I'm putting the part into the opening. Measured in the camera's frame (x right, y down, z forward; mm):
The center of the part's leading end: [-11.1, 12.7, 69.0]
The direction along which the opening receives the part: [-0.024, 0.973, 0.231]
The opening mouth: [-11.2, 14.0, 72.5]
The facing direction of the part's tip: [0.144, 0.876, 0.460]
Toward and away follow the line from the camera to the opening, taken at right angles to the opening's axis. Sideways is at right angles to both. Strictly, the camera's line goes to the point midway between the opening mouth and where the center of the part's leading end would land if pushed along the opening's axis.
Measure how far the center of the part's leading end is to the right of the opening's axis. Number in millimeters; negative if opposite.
-0.5
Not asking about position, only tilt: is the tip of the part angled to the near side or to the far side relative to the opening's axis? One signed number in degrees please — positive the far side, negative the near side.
13
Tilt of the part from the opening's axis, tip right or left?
right
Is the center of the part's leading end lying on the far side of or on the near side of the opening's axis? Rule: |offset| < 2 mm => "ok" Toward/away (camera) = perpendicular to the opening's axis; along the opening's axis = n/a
near side
